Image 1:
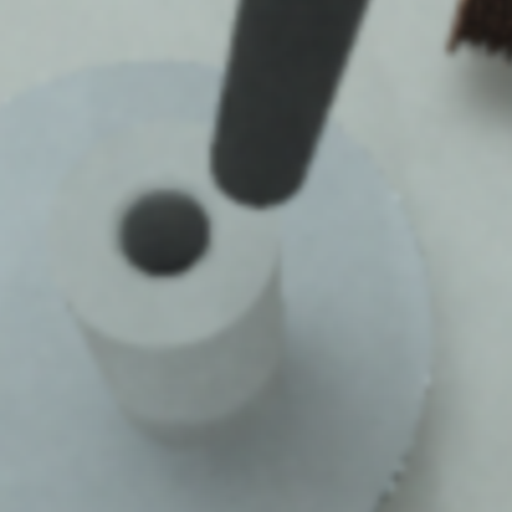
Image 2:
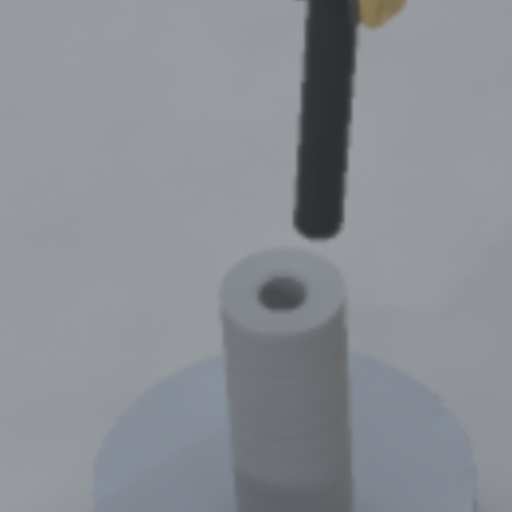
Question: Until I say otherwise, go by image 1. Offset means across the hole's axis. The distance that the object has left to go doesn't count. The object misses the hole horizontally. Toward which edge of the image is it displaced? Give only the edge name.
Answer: right

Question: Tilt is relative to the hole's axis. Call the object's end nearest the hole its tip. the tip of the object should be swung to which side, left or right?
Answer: right

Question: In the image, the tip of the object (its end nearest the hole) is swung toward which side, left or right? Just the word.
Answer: left

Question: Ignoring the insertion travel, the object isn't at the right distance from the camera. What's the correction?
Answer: Move it farther from the camera.

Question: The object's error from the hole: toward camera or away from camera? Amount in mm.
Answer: Toward camera, 2.0 mm.
